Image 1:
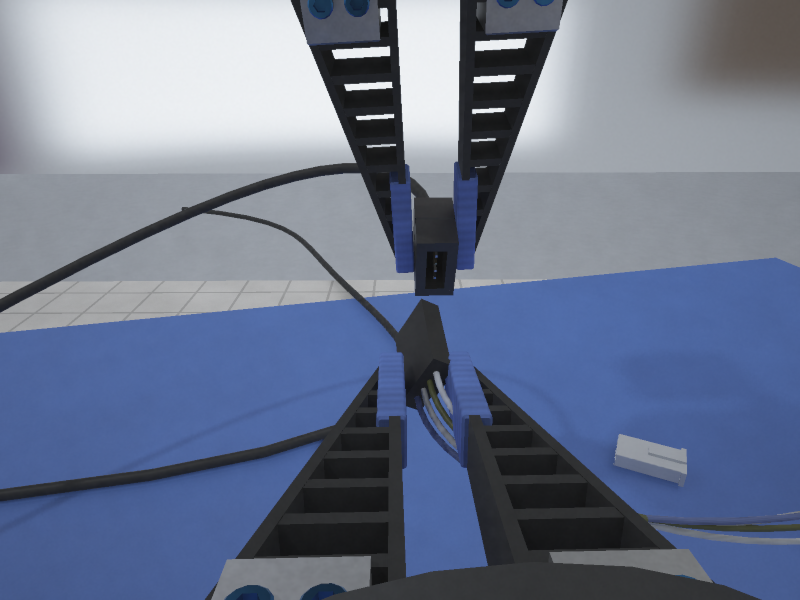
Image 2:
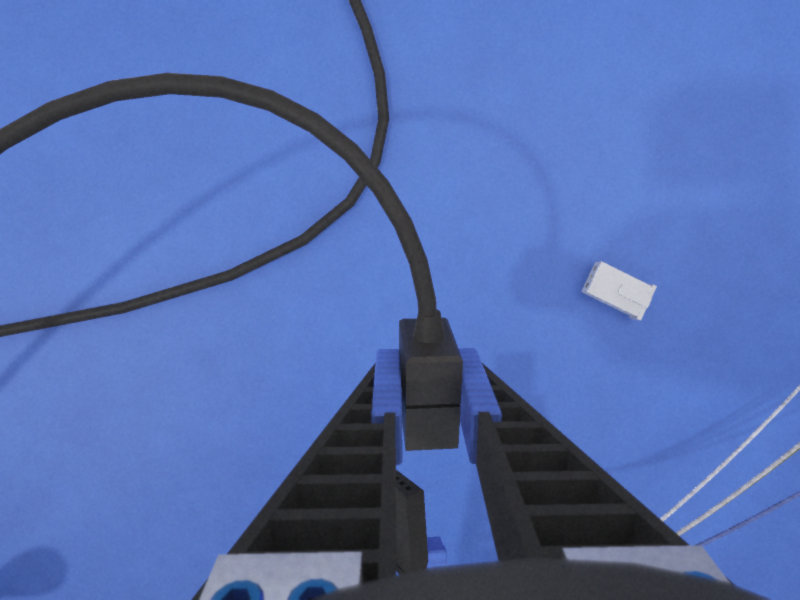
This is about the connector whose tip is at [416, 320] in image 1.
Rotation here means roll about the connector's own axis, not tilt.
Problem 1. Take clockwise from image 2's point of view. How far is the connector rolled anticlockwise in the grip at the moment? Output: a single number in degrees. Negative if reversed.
29
